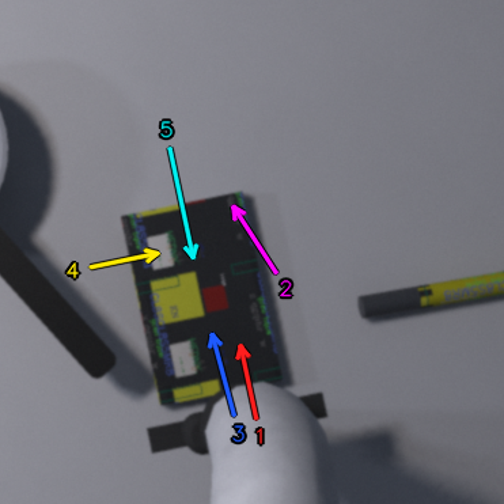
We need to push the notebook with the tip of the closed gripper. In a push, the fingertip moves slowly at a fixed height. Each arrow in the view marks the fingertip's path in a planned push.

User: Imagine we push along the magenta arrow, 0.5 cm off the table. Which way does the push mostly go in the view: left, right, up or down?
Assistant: up

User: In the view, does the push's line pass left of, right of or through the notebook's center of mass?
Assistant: Right of it

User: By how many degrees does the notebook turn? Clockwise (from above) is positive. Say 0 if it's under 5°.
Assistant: -9
